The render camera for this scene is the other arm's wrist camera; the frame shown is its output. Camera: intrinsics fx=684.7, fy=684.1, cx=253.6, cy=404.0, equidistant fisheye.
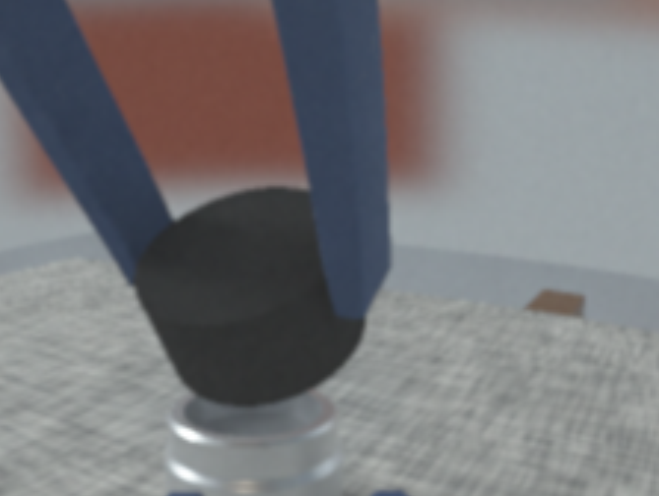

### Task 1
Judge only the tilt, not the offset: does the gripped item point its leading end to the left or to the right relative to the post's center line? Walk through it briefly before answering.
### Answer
Leading end at (267, 330)
30 mm back along its center line: (237, 249)
If it were straight, that would be at (265, 227)
The difference has a component of 27.9 px to the left
At about 3.69 px/mm, that's 27.9 / 3.69 = 7.6 mm
Its back end leans asin(7.6 / 30) = 15° that way, so its leading end points to the right
Answer: Right
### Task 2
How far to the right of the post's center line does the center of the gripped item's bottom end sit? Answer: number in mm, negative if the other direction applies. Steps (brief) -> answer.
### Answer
Leading end at (267, 330), post at (252, 407)
Gap along the axis ≈ 25.6 mm
Pushed straight on, it lands at (268, 411)
Its miss has a component of 15.6 px to the right
Scale that way ≈ 3.27 px/mm
Offset = 15.6 / 3.27 = 4.8 mm
Answer: 4.8
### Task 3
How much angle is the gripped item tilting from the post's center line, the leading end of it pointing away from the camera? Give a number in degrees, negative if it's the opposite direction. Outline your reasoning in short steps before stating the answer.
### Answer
If it were straight, the gripped item would be seen about 75° from end-on
It's seen about 49° from end-on
Its back end leans 75 - 49 = 26° nearer to the camera, so its leading end points further from the camera
Answer: 26
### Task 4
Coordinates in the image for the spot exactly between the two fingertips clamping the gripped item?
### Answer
(251, 273)
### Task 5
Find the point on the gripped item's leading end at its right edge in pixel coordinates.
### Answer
(366, 309)
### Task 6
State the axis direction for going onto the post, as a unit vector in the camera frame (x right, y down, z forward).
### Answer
[0.02, 0.93, 0.37]
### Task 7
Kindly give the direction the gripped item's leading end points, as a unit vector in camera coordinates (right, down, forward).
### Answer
[0.27, 0.64, 0.72]
